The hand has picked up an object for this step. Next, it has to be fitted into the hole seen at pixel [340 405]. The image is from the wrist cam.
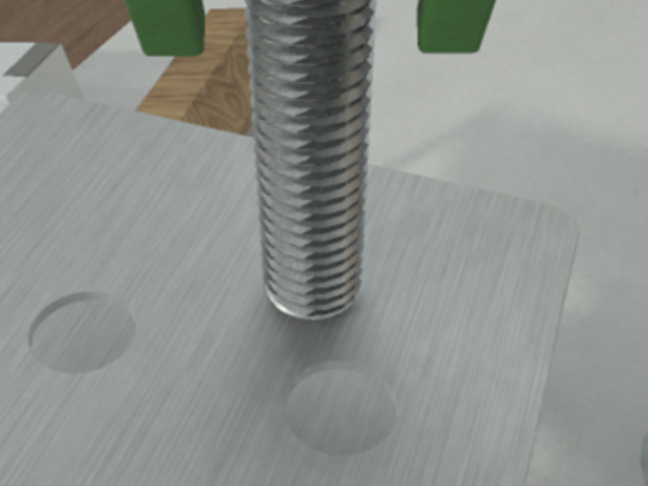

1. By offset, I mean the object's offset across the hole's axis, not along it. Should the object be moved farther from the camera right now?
No
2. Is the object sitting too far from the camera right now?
Yes
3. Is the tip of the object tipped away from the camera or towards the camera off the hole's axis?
away
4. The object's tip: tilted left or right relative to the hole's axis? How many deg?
1° right
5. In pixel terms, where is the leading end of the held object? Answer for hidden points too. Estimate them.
(312, 284)
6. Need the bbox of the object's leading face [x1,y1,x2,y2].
[267, 251, 357, 319]
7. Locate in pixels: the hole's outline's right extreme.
(397, 407)
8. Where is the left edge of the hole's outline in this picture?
(283, 404)
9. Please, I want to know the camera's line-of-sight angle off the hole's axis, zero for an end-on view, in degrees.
35
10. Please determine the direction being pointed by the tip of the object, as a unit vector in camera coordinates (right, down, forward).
[0.01, 0.67, 0.75]
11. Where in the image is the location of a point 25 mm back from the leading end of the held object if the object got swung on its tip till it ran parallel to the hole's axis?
(313, 190)
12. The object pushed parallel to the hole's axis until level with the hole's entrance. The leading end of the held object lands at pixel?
(312, 288)
